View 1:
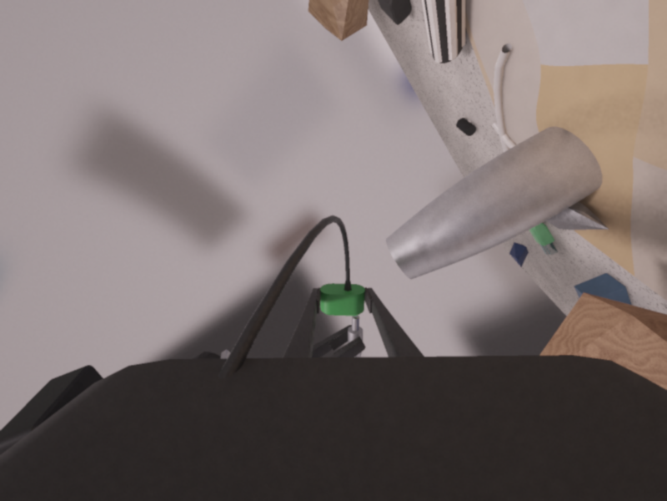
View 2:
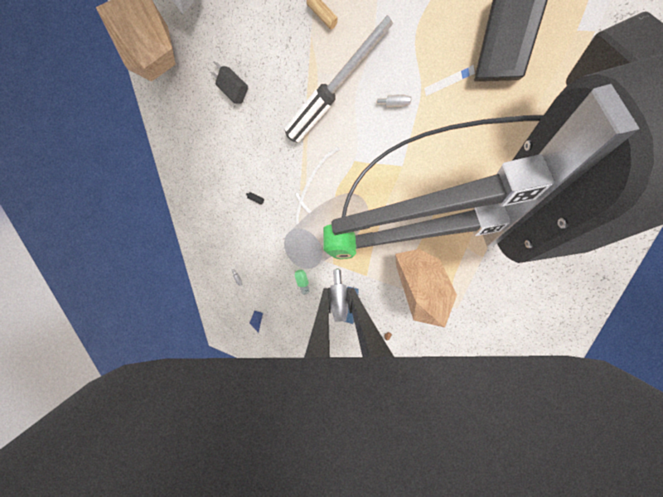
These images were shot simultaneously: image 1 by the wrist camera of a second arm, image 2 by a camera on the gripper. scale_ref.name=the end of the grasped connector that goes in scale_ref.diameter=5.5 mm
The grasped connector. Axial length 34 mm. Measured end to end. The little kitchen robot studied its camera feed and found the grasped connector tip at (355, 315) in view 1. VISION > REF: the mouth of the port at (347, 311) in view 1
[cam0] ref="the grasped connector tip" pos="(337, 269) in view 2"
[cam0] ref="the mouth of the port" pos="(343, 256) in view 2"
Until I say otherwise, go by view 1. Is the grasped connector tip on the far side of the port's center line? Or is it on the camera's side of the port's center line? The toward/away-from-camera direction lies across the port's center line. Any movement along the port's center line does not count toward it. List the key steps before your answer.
View 1: tip at (355, 315), port at (347, 311)
View 2: tip at (337, 269), port at (343, 256)
Let g be the gap along the axis, d the offset away from view 1's camera, and s the offset to the right in view 1
s ≈ 5.5 mm
In view 1 it looks 2.9 mm out along the axis: 0.87 g - 0.5 d + 0.01 s = 2.9
In view 2 it looks -4.7 mm across the axis (right is positive): -0.96 d + 0.29 s = -4.7
Solving: g = 7.0 mm, d = 6.6 mm
Answer: far side
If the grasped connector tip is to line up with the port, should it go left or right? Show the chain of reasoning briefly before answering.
Tip at (355, 315), port at (347, 311)
Gap along the axis ≈ 7.0 mm
Pushed straight in, it lands at (355, 306)
Its miss has a component of 8.1 px right
Scale that way ≈ 1.48 px/mm
Offset = 8.1 / 1.48 = 5.5 mm
Answer: left
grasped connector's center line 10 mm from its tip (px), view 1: (355, 328)
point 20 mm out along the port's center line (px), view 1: (347, 337)
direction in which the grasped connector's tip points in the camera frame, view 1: [-0.02, -0.97, -0.26]
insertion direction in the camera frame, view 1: [-0.01, -0.96, -0.28]
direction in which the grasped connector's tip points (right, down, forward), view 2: [-0.05, -0.96, 0.28]
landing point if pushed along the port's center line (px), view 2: (336, 258)
